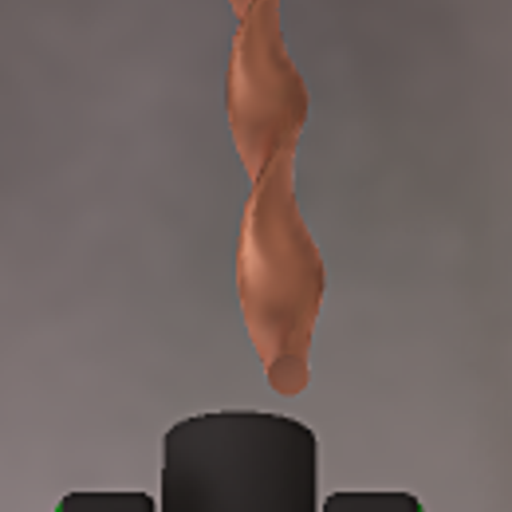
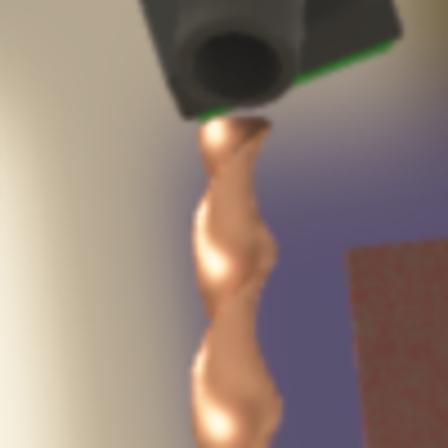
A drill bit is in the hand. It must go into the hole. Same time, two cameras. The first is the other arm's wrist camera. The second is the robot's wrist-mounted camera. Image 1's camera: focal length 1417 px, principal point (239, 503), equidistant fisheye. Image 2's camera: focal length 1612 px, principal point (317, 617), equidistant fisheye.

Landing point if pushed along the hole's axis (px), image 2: (238, 97)
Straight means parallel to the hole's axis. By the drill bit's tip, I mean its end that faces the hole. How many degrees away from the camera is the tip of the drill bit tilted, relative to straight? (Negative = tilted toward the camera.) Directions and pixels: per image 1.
-5°
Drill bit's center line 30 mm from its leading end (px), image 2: (236, 347)
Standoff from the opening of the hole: 4.9 mm
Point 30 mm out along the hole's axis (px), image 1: (239, 123)
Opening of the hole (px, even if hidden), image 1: (239, 436)
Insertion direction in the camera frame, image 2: [0.03, -0.87, 0.50]
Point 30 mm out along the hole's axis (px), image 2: (213, 290)
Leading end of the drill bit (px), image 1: (288, 375)
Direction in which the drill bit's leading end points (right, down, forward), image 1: [0.05, 0.93, -0.37]
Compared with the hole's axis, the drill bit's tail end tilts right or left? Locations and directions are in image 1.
Left
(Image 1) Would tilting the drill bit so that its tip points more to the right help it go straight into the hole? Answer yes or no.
no
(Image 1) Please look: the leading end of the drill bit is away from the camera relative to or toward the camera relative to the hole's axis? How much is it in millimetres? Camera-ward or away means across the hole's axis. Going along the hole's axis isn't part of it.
Toward, 0.9 mm
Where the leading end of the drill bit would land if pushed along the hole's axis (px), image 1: (289, 432)
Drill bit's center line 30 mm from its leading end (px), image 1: (266, 88)
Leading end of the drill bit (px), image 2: (235, 130)
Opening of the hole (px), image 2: (236, 66)
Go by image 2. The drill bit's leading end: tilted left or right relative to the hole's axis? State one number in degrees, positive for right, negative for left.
-4
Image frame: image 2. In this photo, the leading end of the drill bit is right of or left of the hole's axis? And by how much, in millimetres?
Right, 0.6 mm
